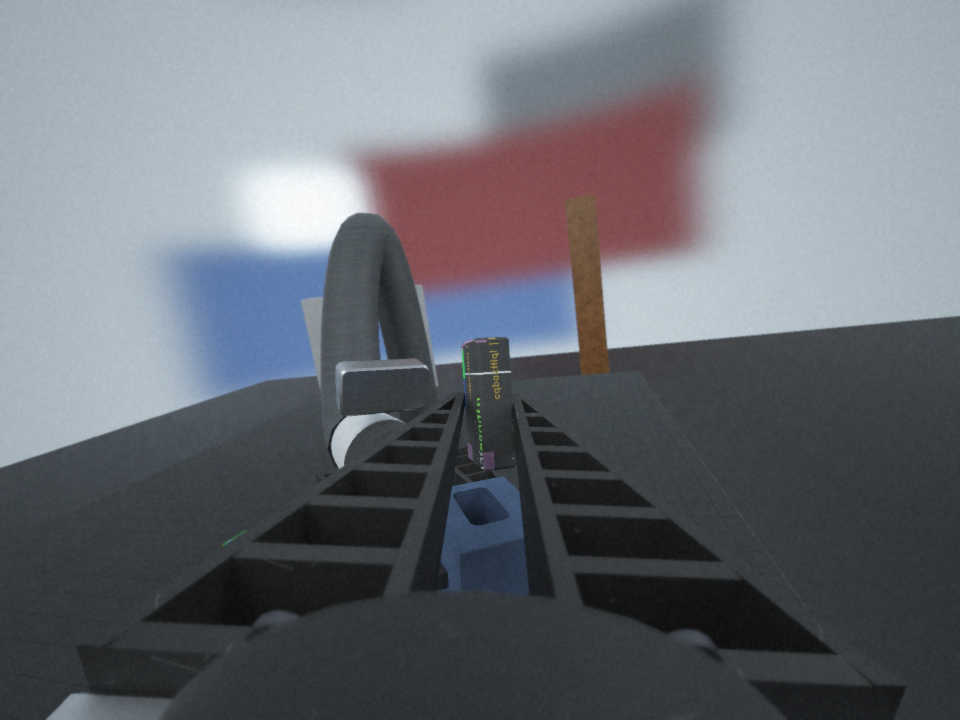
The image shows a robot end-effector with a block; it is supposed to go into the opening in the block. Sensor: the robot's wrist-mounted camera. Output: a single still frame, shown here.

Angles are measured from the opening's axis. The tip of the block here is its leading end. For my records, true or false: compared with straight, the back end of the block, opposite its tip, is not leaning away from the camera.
False

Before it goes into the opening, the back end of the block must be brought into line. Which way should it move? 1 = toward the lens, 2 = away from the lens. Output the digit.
1

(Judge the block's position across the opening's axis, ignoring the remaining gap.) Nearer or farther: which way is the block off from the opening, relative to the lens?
Farther

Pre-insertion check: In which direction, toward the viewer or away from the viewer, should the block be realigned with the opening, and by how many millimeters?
Toward the viewer, 5.3 mm

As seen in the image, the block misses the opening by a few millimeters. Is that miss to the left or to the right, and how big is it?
To the right, 4.7 mm

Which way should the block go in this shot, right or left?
It should go left.

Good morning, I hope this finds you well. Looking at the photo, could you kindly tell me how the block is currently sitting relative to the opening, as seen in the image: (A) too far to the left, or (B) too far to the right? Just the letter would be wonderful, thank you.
B

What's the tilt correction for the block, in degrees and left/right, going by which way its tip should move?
3° left

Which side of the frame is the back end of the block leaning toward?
Left

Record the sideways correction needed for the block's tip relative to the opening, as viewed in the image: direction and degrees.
Left, 3°
